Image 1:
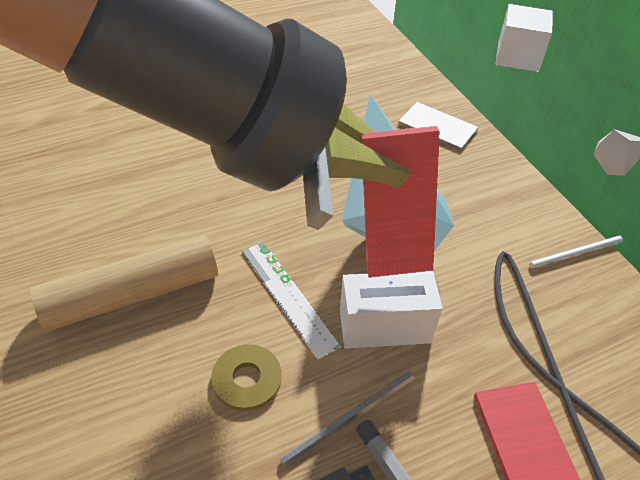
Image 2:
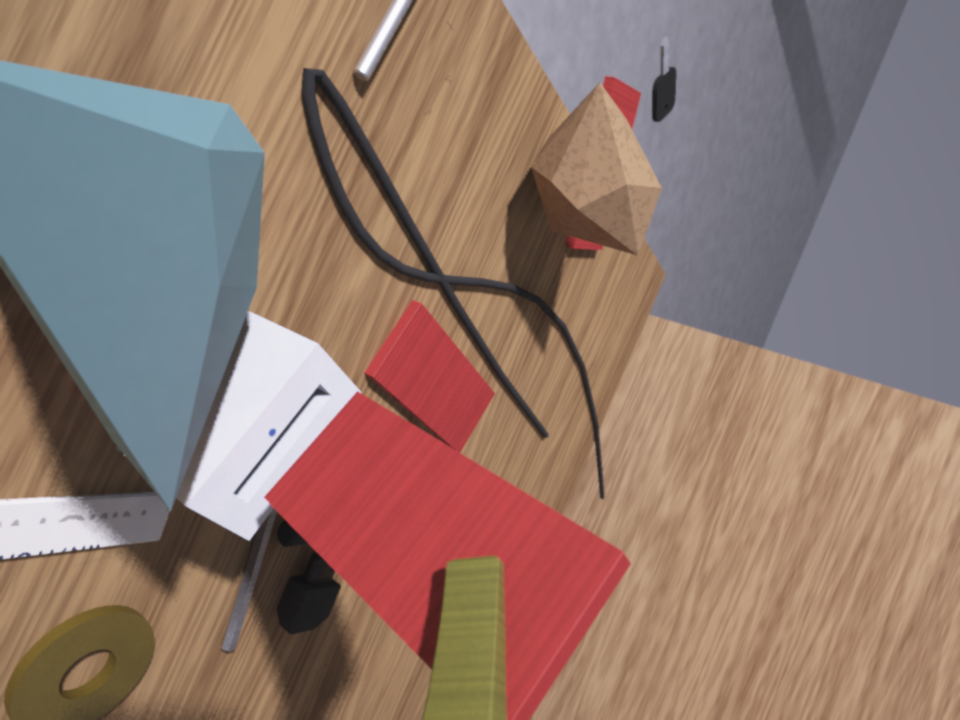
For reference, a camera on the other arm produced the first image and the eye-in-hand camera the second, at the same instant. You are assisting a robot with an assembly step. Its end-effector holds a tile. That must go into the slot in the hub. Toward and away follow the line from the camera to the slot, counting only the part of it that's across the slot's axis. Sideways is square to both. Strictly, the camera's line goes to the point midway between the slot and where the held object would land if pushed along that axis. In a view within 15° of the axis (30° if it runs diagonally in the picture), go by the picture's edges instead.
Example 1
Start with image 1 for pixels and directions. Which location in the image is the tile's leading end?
(400, 271)
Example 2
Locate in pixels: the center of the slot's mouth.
(392, 291)
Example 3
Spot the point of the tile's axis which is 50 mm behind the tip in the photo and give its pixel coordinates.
(400, 194)
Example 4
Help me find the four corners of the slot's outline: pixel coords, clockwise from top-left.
(359, 288), (423, 285), (426, 294), (360, 298)
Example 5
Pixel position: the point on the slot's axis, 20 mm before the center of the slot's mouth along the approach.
(397, 269)
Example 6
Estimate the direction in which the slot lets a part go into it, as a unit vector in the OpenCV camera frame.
[-0.04, 0.66, 0.75]
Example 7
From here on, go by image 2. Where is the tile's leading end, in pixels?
(317, 447)
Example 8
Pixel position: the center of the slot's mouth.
(284, 442)
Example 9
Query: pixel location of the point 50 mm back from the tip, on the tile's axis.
(439, 543)
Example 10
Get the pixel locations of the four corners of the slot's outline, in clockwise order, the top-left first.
(320, 383), (331, 395), (247, 503), (232, 493)
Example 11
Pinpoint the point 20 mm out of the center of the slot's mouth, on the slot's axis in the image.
(334, 473)
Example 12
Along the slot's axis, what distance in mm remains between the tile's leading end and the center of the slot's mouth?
13 mm
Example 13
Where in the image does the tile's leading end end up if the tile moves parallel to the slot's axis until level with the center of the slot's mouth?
(284, 427)
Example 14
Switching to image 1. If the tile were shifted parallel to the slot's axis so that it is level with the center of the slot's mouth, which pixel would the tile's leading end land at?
(397, 286)
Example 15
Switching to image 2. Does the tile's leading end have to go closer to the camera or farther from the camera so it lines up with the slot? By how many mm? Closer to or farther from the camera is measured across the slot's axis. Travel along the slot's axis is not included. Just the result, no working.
Farther, 3 mm
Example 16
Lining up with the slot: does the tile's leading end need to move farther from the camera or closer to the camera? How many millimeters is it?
Farther, 3 mm
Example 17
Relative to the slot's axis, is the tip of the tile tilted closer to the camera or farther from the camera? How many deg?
Farther, 10.8 degrees
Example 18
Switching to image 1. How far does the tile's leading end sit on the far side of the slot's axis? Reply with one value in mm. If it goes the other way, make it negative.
4
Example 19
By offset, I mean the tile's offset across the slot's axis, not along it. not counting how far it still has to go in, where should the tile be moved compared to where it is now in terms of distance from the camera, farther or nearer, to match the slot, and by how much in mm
nearer, 4 mm
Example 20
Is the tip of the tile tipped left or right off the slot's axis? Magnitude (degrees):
Right, 8.3 degrees
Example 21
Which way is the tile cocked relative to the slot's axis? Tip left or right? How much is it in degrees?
Right, 8.3 degrees
